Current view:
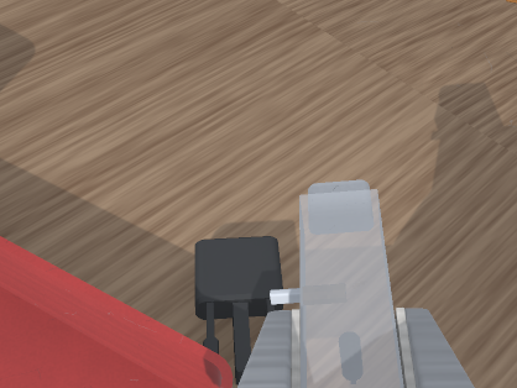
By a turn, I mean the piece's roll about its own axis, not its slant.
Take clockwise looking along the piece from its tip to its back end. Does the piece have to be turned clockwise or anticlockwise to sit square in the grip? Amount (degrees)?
5° anticlockwise
